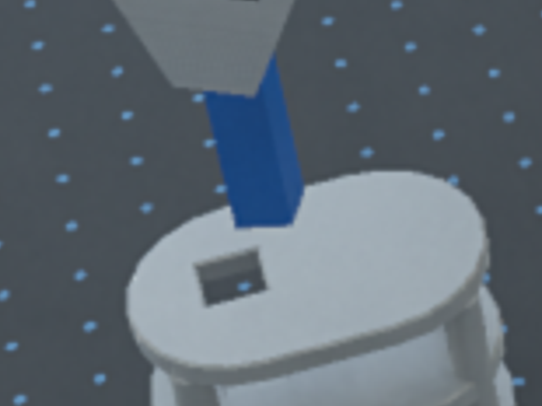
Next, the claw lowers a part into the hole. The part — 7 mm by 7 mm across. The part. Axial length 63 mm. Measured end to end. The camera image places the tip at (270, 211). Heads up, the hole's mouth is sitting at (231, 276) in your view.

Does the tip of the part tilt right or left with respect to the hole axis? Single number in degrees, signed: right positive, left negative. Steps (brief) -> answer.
Tip at (270, 211)
10 mm back along its center line: (255, 143)
If it were straight, that would be at (256, 149)
The difference has a component of 0.2 px left
At about 8.66 px/mm, that's 0.2 / 8.66 = 0.0 mm
Its upper end leans asin(0.0 / 10) = 0° that way
Answer: 0

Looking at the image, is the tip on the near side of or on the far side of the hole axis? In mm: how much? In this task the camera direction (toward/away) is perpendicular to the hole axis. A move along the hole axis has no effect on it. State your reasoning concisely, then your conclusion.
Tip at (270, 211), hole at (231, 276)
Gap along the axis ≈ 11.1 mm
Pushed straight in, it lands at (285, 277)
Its miss has a component of 13.9 px to the near side
Scale that way ≈ 5.54 px/mm
Offset = 13.9 / 5.54 = 2.5 mm
Answer: 2.5 mm to the near side

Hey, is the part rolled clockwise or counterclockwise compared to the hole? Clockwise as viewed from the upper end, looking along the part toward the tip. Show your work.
Across its tip, its midline runs from (241, 212) to (299, 209)
Matched to the hole, that would run from (241, 218) to (299, 203)
So it's rolled about 21° clockwise
Answer: Clockwise

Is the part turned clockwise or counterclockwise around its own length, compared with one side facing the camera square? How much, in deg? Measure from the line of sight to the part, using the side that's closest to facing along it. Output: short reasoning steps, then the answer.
Across its tip, its midline runs from (241, 212) to (299, 209)
Square to the camera, that would run from (241, 218) to (299, 203)
So it's rolled about 19° clockwise
Answer: 19 degrees clockwise

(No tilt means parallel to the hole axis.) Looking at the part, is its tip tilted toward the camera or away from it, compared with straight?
toward
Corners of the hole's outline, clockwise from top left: (195, 264), (257, 248), (267, 288), (205, 305)
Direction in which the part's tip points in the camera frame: [0.07, 0.86, 0.50]
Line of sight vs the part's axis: 56 degrees
